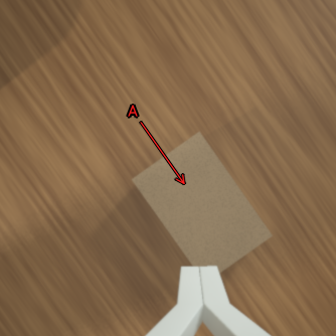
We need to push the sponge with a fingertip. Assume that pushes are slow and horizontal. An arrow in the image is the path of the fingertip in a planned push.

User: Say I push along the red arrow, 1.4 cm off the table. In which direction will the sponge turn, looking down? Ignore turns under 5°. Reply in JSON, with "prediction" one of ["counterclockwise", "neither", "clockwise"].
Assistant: {"prediction": "neither"}
